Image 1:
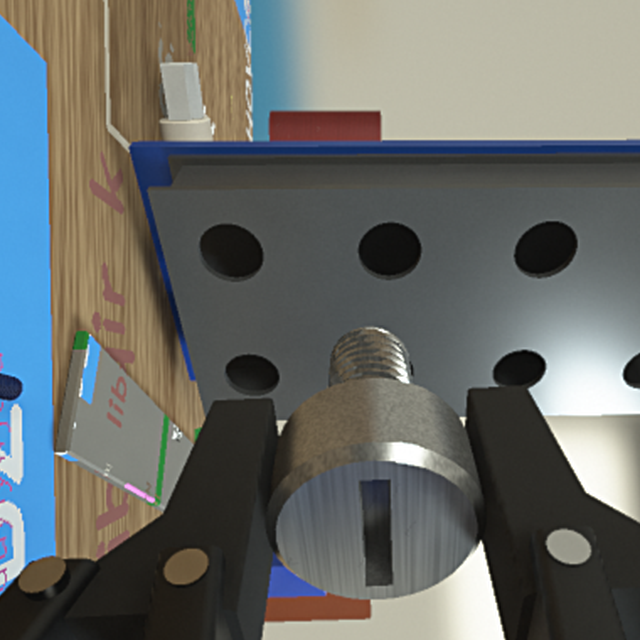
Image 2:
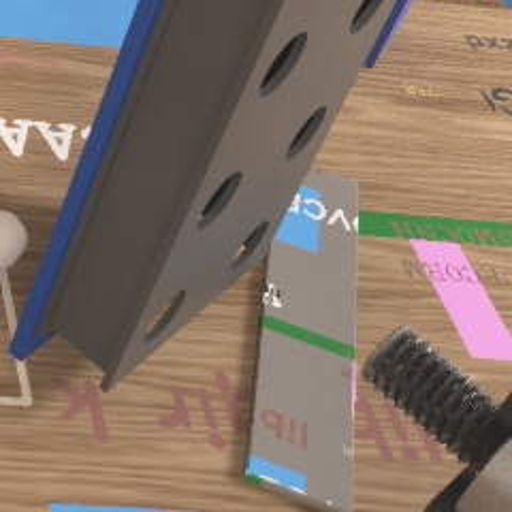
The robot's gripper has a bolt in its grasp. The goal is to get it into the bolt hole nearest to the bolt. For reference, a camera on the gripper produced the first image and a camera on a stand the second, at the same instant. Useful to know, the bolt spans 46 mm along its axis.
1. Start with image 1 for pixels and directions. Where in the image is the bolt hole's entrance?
(389, 252)
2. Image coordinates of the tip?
(369, 359)
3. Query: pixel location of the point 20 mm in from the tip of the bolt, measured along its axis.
(371, 420)
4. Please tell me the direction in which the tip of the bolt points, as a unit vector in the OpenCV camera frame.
[-0.04, -0.56, 0.83]
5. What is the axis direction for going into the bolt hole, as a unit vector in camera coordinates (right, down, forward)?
[-0.04, -0.66, 0.75]
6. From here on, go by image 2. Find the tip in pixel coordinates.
(383, 349)
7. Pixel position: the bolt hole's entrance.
(219, 200)
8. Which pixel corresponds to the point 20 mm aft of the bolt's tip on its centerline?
(464, 418)
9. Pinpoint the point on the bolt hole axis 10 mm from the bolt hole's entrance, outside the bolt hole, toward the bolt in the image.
(256, 226)
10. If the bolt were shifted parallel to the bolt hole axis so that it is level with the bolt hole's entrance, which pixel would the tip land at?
(208, 222)
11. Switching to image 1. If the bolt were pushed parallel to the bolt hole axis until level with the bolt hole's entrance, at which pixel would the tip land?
(364, 249)
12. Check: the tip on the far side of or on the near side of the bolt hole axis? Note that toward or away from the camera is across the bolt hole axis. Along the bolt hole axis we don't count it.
near side
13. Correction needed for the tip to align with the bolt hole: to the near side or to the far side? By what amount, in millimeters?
1.3 mm to the far side
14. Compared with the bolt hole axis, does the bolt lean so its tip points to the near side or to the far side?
far side
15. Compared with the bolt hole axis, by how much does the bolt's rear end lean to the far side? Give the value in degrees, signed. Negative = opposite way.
-7
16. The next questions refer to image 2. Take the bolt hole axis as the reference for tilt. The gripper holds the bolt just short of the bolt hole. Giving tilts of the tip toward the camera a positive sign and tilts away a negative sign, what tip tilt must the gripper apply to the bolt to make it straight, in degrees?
+5°
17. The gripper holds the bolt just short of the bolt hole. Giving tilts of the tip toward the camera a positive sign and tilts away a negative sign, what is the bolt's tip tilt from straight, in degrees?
-5°
